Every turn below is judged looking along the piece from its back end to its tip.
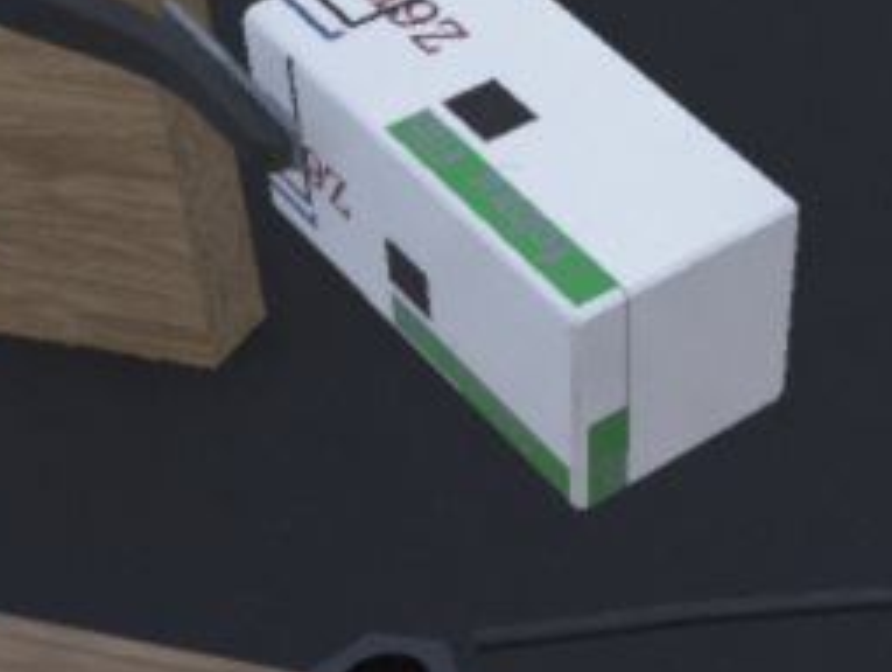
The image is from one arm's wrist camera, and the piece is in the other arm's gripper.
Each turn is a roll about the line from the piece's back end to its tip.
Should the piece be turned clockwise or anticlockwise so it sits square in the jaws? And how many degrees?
5° anticlockwise
